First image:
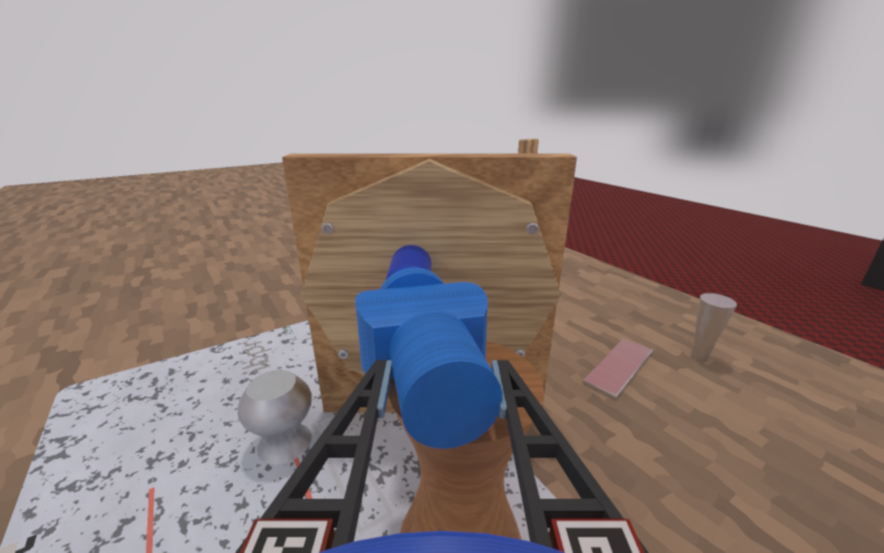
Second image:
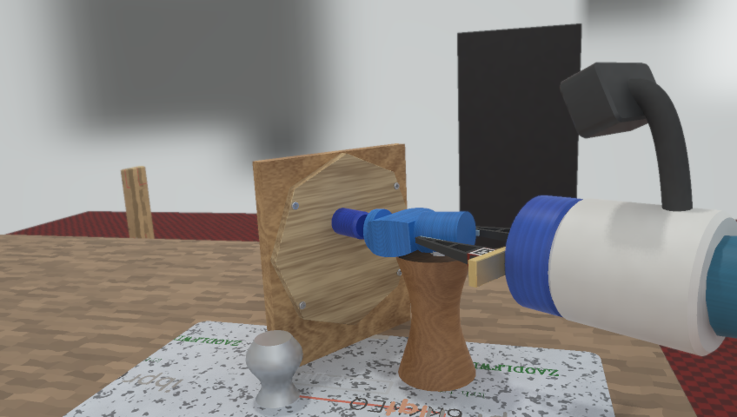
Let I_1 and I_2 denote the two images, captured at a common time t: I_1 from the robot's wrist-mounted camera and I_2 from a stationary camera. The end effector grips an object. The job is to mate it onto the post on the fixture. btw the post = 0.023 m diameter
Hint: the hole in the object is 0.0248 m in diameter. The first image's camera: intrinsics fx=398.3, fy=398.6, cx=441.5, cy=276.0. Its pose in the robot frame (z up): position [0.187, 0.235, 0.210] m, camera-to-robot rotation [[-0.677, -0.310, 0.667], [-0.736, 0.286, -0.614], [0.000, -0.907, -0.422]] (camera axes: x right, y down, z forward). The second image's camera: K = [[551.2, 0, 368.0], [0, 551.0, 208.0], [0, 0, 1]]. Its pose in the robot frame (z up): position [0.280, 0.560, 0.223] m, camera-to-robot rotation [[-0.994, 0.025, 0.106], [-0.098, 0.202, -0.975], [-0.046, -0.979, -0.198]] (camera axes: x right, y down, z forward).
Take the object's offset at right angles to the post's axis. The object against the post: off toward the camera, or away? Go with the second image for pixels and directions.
away
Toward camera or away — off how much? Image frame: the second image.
4.0 mm away from the camera.
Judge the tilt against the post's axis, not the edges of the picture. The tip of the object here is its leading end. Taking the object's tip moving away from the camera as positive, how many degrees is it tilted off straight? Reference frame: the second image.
-10.4°
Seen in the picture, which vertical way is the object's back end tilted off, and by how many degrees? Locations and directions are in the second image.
Up, 8.7°
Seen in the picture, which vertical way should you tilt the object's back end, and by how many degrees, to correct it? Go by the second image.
Down, 8.7°
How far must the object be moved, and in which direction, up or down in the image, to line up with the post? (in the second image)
1.7 mm up
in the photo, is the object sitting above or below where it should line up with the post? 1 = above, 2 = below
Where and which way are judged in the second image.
2
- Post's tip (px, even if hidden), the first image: [407, 286]
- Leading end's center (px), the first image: [412, 301]
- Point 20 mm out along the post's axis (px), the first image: [404, 306]
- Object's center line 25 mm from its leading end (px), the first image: [421, 324]
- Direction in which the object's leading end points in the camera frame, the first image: [-0.22, -0.34, 0.92]
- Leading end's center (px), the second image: [375, 230]
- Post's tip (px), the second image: [364, 225]
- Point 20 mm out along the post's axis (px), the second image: [381, 229]
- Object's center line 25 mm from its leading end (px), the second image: [402, 231]
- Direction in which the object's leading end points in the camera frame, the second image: [-0.81, 0.00, 0.59]
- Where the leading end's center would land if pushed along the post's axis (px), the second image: [367, 228]
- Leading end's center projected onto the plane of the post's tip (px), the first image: [413, 292]
